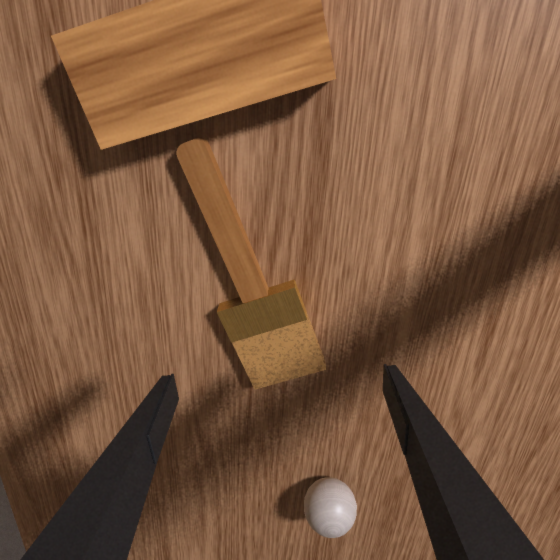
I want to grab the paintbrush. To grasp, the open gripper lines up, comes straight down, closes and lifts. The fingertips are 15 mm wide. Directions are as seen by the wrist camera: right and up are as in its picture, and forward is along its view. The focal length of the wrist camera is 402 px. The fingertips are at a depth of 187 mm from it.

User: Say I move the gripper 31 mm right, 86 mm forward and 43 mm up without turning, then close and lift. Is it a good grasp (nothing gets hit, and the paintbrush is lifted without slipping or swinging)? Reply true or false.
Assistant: false

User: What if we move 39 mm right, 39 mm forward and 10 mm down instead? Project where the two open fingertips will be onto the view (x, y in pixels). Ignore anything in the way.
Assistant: (262, 385) and (434, 378)

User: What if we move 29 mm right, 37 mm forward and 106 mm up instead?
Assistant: (245, 179) and (418, 168)
